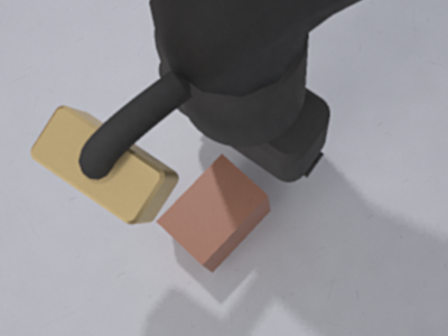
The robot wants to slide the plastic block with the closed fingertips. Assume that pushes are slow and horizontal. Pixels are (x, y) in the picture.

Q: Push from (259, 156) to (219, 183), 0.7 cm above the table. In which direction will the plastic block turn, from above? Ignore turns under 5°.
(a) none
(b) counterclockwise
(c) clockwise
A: b
